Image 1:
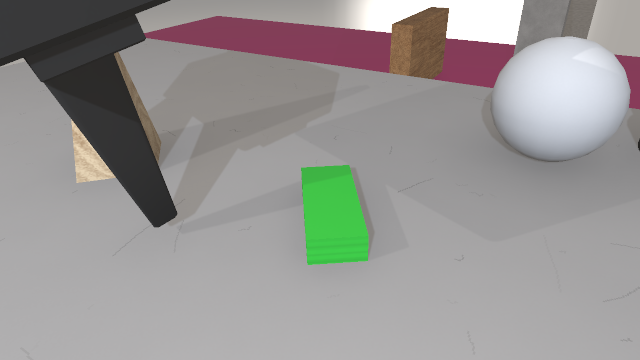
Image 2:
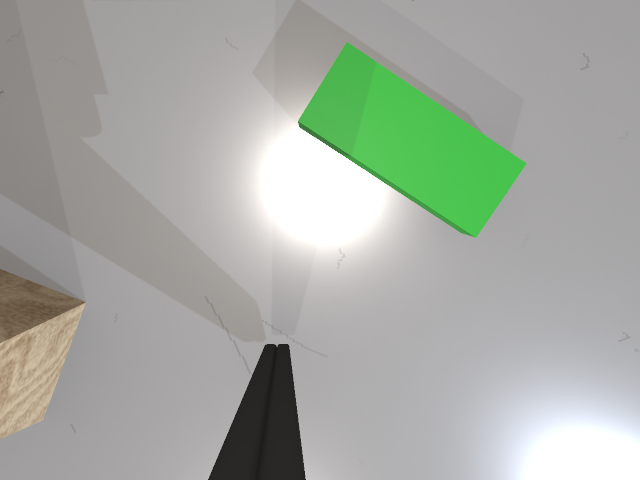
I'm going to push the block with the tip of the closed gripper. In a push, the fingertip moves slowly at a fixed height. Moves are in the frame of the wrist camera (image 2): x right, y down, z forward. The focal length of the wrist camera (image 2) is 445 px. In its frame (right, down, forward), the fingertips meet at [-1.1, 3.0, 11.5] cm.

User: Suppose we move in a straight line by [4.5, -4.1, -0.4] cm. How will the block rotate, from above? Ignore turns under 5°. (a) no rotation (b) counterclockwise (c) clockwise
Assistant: b
